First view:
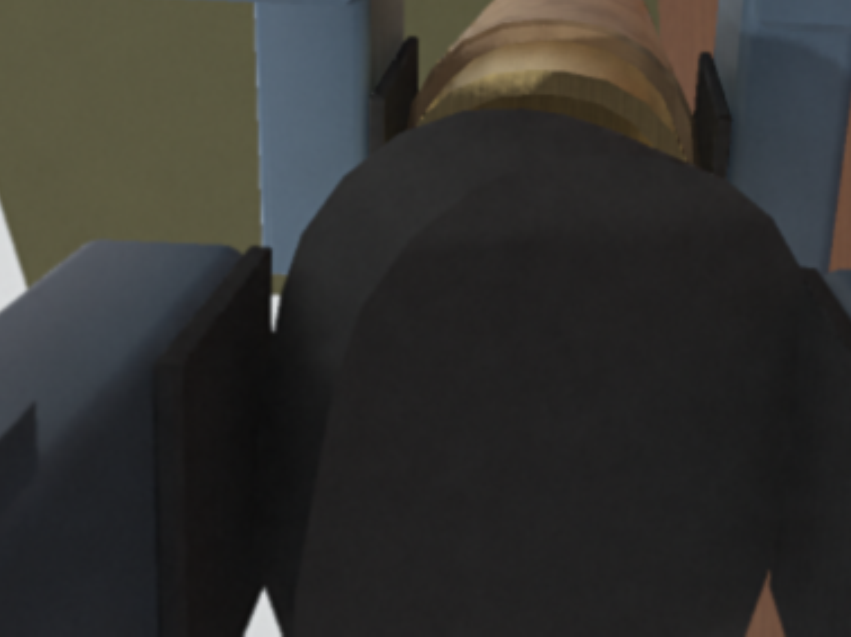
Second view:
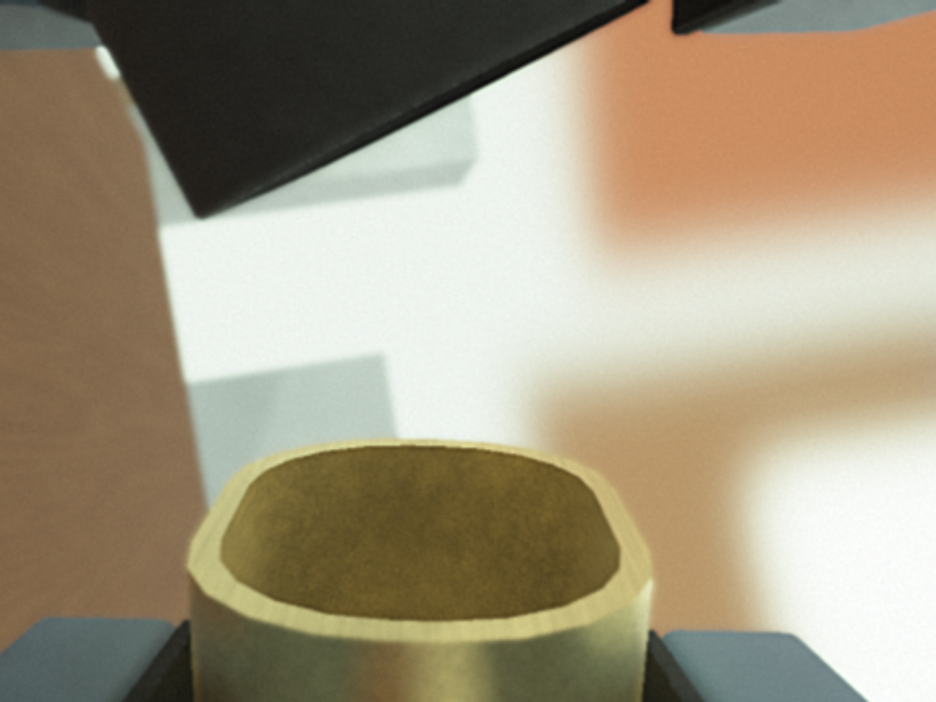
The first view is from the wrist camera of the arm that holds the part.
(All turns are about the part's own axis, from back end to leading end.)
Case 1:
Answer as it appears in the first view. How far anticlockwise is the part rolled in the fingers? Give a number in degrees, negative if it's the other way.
-10
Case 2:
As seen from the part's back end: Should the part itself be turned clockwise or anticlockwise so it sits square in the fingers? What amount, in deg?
10° anticlockwise
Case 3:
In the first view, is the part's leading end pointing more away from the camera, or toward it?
Away
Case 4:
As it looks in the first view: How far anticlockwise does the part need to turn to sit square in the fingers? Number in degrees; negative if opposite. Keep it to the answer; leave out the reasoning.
10
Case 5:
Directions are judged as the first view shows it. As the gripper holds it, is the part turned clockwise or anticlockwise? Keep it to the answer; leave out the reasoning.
Clockwise
